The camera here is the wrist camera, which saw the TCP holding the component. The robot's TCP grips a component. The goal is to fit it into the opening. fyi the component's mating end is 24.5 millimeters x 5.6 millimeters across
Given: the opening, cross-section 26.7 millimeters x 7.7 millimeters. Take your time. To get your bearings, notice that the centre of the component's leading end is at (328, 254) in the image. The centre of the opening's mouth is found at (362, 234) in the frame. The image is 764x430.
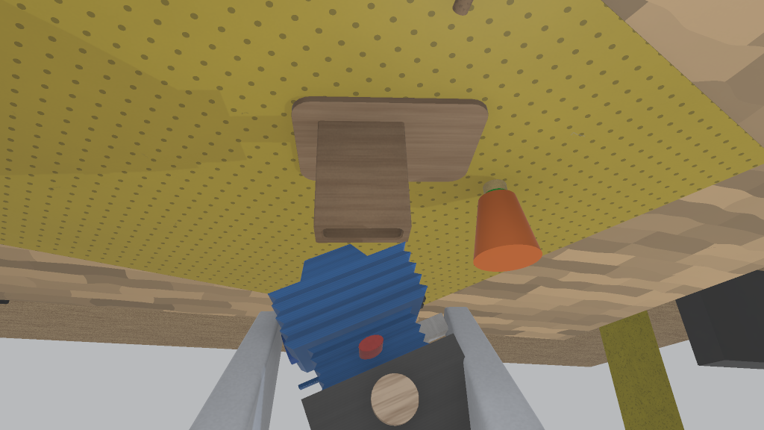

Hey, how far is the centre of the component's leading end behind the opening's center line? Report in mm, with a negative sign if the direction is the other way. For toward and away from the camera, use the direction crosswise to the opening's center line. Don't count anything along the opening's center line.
-0.8

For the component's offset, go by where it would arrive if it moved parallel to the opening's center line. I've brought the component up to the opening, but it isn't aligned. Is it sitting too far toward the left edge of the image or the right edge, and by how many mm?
The left edge, 11.4 mm

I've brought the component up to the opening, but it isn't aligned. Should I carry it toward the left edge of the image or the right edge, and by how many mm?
The right edge, 11.4 mm

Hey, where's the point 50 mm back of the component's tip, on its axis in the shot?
(388, 404)

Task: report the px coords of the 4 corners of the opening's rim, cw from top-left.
(322, 229), (402, 228), (400, 239), (323, 239)

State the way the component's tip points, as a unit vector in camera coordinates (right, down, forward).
[-0.39, -0.81, 0.43]

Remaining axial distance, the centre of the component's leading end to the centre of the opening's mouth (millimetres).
7.9 mm

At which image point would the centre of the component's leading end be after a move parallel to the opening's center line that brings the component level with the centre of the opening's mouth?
(328, 233)

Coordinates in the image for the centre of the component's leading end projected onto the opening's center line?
(362, 255)
